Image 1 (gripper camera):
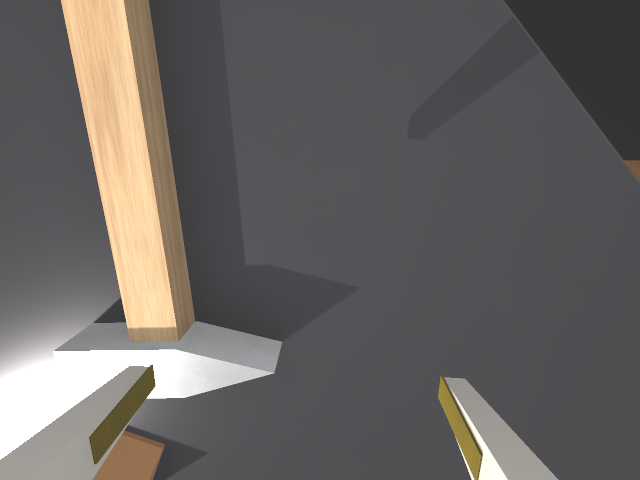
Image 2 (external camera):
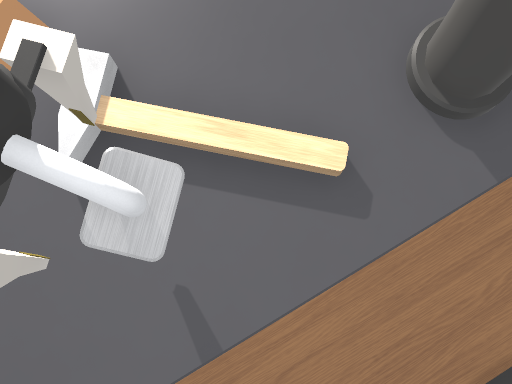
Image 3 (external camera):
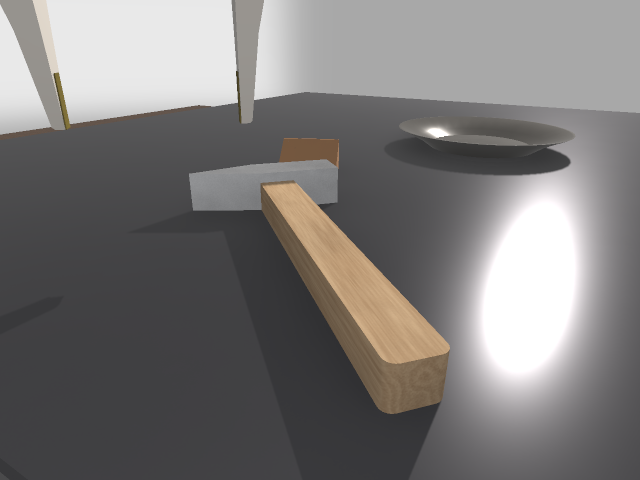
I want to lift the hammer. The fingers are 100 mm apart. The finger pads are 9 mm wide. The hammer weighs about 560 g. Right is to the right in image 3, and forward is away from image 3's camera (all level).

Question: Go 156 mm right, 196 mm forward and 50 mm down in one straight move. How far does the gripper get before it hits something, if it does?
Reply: About 210 mm
